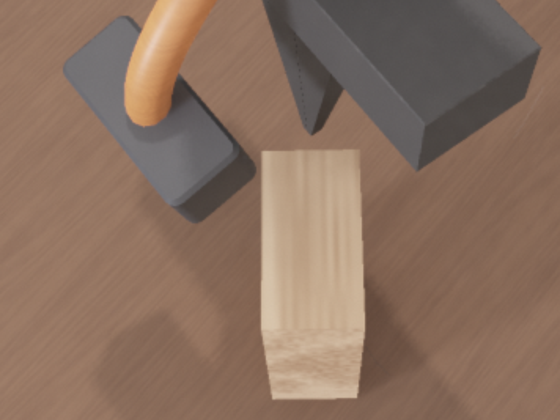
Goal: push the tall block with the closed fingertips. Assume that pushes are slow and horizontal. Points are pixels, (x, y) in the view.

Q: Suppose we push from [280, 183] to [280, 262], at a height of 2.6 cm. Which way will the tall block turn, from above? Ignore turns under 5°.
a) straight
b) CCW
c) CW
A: b
